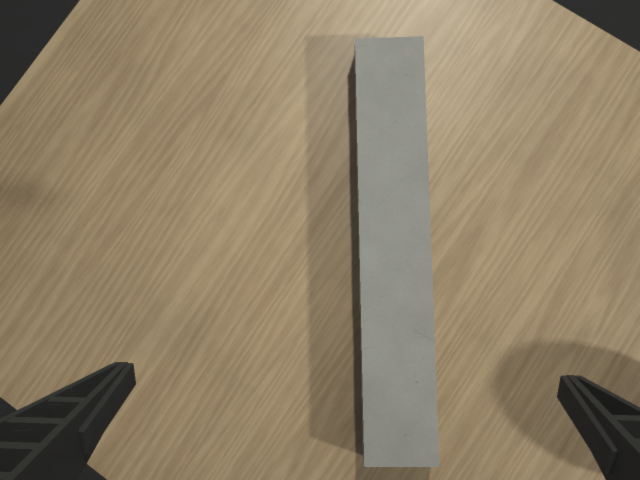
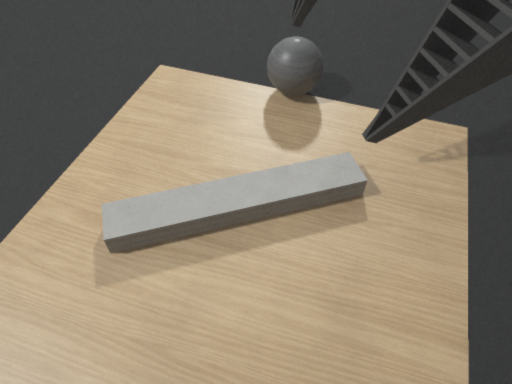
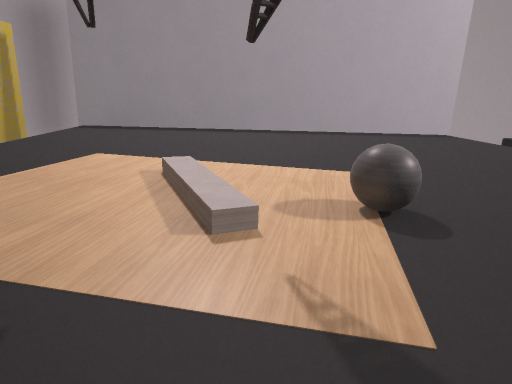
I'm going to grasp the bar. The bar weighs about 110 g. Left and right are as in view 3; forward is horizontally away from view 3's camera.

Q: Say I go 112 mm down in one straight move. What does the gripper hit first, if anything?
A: Nothing
